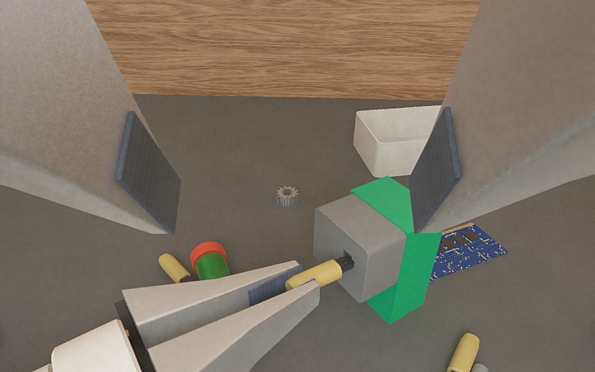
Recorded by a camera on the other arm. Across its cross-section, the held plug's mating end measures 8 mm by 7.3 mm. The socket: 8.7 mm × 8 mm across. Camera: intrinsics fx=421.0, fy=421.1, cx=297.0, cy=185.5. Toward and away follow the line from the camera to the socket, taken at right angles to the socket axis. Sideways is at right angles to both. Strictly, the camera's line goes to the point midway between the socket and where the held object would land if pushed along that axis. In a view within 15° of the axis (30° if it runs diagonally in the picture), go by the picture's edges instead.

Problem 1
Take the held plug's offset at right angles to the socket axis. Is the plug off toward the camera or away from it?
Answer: toward
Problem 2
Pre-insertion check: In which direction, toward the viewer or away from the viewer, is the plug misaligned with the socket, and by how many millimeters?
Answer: Toward the viewer, 3.6 mm
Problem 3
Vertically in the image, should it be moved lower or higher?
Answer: Higher
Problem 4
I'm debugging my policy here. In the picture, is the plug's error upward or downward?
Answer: Downward
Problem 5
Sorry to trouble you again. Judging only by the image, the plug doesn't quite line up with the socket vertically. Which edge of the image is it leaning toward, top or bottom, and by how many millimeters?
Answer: Bottom, 4.0 mm
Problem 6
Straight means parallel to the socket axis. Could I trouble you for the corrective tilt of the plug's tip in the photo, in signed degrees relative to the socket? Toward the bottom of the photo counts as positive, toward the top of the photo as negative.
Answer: -2°
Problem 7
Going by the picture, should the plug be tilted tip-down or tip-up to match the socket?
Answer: tip-up
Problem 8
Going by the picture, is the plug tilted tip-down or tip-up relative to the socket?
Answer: tip-down
